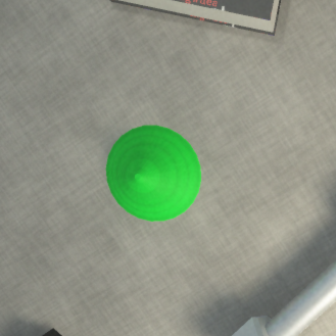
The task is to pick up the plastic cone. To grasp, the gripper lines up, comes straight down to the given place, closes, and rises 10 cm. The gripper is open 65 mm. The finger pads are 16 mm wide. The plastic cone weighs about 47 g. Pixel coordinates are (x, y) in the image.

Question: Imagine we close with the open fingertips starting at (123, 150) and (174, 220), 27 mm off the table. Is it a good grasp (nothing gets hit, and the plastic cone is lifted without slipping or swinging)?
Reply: No.
